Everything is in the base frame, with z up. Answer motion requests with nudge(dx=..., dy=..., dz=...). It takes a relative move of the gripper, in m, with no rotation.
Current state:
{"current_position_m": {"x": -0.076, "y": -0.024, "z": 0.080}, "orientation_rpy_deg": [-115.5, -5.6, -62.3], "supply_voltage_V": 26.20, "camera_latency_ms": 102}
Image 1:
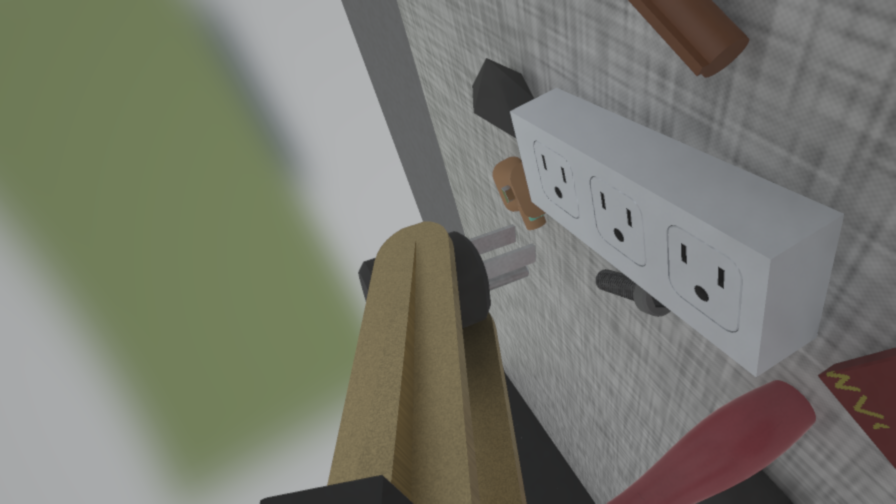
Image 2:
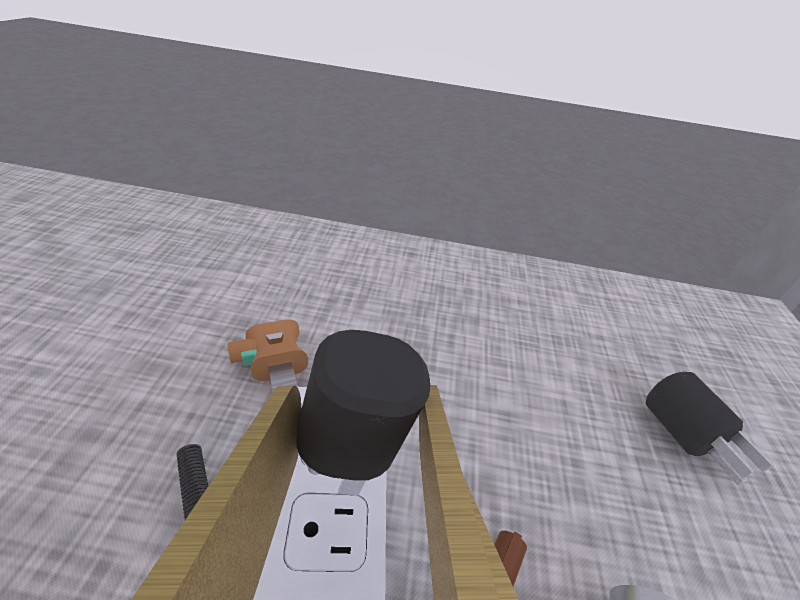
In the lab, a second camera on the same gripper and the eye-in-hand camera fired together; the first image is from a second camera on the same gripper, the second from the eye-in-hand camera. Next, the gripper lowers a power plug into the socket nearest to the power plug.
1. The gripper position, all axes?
{"x": -0.076, "y": -0.024, "z": 0.080}
